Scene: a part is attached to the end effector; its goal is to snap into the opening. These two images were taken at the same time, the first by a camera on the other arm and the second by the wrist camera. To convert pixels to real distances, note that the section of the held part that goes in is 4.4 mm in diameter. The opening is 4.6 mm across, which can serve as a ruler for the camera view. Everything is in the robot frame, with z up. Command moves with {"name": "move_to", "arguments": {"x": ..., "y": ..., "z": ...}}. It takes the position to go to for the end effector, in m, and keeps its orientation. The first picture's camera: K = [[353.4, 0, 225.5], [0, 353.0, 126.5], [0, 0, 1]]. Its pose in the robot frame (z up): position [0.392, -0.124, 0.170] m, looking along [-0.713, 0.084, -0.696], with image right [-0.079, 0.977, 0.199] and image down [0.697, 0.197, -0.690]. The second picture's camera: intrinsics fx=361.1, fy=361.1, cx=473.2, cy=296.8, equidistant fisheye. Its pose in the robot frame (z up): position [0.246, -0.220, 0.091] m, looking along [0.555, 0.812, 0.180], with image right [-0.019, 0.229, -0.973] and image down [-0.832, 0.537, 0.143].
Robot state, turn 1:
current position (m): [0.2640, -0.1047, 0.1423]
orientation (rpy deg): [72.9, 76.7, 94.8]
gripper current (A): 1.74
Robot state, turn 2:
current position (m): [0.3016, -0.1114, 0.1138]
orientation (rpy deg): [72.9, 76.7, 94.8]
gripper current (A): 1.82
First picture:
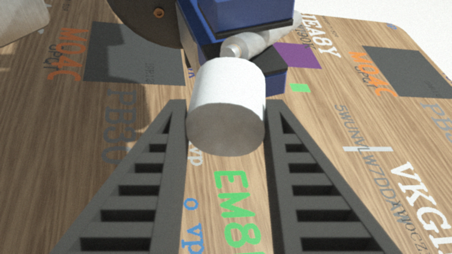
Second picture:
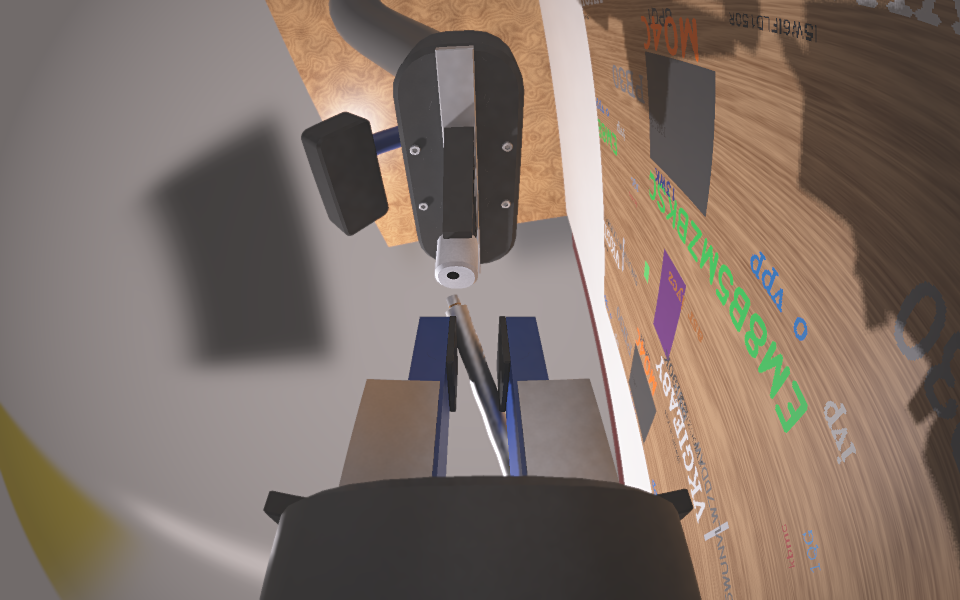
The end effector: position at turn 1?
[0.2640, -0.1047, 0.1423]
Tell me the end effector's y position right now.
-0.1114 m
